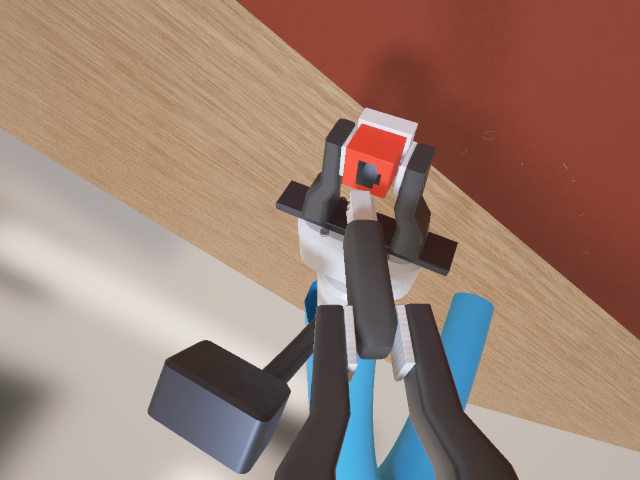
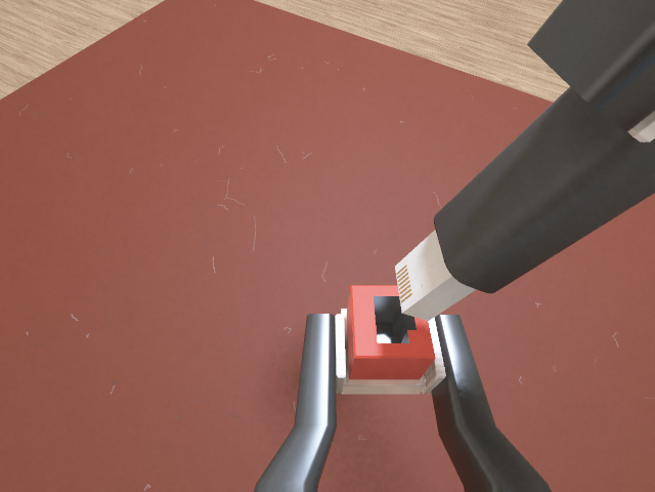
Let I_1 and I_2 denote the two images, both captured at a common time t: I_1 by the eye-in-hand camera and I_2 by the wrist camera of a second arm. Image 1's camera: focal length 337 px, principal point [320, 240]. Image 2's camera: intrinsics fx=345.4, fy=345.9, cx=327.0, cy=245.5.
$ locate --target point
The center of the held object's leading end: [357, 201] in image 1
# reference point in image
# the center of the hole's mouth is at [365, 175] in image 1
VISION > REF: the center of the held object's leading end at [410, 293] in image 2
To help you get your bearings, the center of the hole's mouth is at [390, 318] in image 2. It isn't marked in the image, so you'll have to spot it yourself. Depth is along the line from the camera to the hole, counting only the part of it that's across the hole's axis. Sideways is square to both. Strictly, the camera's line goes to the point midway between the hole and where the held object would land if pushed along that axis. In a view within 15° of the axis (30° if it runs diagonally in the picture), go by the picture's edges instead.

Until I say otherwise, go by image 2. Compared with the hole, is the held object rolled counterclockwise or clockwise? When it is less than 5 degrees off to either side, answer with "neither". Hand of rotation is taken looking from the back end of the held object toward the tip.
neither
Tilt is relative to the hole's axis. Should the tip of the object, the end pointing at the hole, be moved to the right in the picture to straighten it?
Yes
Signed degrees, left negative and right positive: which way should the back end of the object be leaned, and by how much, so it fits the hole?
-22.5°
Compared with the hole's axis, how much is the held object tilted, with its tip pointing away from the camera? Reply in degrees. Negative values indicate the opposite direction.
-15.1
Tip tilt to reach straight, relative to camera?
15.1° away from the camera.
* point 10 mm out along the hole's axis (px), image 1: [355, 192]
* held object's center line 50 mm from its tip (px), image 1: [373, 336]
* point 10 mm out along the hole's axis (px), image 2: [397, 298]
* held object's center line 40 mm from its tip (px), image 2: [598, 146]
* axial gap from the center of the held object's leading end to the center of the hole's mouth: 13.1 mm
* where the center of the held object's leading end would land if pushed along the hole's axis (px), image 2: [398, 320]
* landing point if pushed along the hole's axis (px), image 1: [370, 177]
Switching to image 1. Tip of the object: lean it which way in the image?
Right
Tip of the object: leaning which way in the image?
Left
